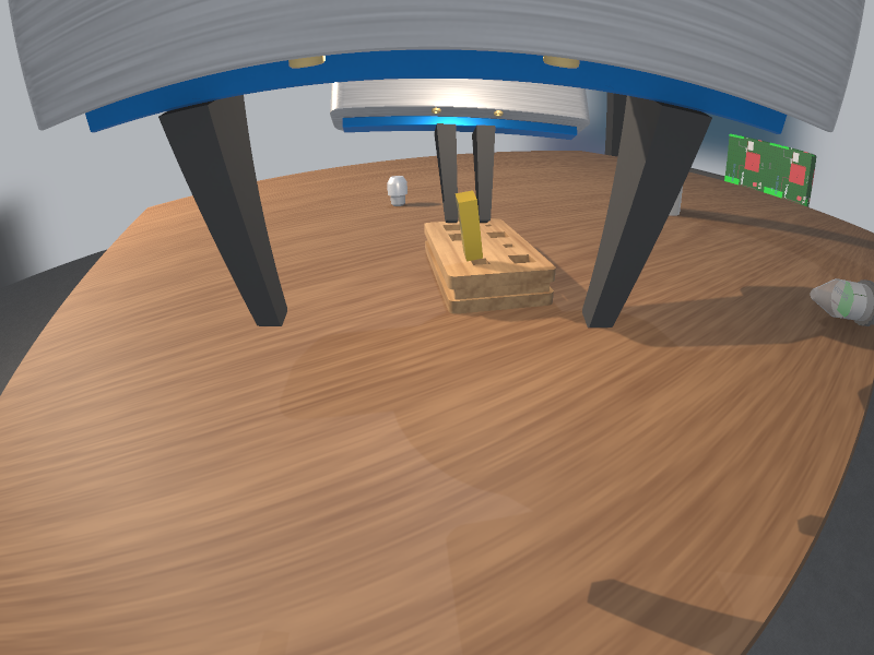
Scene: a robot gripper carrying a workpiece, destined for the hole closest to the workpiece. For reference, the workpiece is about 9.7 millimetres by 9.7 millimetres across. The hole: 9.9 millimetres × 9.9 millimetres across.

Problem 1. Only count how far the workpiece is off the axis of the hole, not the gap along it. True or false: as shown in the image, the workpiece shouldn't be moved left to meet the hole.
True
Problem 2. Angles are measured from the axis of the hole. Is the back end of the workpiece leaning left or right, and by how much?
Left, 5°
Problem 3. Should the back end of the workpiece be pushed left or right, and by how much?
Right, 5°
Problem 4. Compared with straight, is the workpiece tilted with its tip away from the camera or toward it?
It's tilted with its tip away from the camera.
